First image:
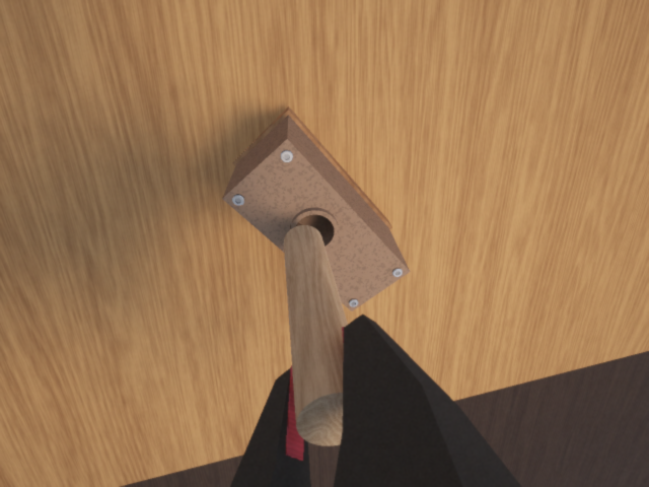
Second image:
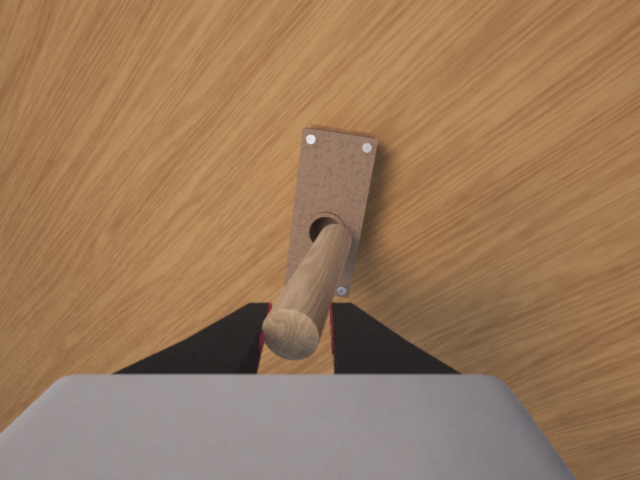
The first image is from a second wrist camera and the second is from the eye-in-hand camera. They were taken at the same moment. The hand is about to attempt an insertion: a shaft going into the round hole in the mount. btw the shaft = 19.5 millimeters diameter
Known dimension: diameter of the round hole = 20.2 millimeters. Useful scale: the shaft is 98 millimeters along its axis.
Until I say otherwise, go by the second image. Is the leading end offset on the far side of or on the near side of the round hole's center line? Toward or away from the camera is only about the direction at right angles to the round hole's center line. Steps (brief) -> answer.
The second image: leading end at (335,239), round hole at (325,232)
The first image: leading end at (303,242), round hole at (314,232)
Let g be the gap along the axis, d the offset away from the second image's camera, and s the offset to the right in the second image
s ≈ 6.5 mm
In the second image it looks 2.4 mm out along the axis: 0.3 g + 0.95 d - 0.05 s = 2.4
In the first image it looks 4.6 mm out along the axis: 0.5 g - 0.73 d + 0.47 s = 4.6
Solving: g = 5.0 mm, d = 1.3 mm
Final answer: Far side
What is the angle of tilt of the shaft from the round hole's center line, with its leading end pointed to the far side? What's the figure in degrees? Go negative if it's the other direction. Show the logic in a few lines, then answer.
Leading end at (335,239)
50 mm back along its center line: (318,274)
If it were straight, that would be at (329,274)
The difference has a component of 2.9 px to the far side
At about 2.01 px/mm, that's 2.9 / 2.01 = 1.4 mm
Its rear end leans asin(1.4 / 50) = 2° that way, so its leading end points to the near side
Final answer: -2
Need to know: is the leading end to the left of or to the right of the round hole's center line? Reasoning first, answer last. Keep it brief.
Leading end at (335,239), round hole at (325,232)
Gap along the axis ≈ 5.0 mm
Pushed straight in, it lands at (335,237)
Its miss has a component of 10.7 px right
Scale that way ≈ 1.65 px/mm
Offset = 10.7 / 1.65 = 6.5 mm
Final answer: Right
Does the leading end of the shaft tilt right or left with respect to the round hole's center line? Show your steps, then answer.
Leading end at (335,239)
50 mm back along its center line: (318,274)
If it were straight, that would be at (329,274)
The difference has a component of 10.2 px left
At about 2.19 px/mm, that's 10.2 / 2.19 = 4.7 mm
Its rear end leans asin(4.7 / 50) = 5° that way, so its leading end points right
Final answer: Right
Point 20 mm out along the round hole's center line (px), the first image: (316,254)
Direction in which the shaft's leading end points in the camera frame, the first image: [-0.14, -0.44, 0.89]
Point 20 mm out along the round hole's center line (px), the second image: (322,243)
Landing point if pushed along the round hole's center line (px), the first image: (303,237)
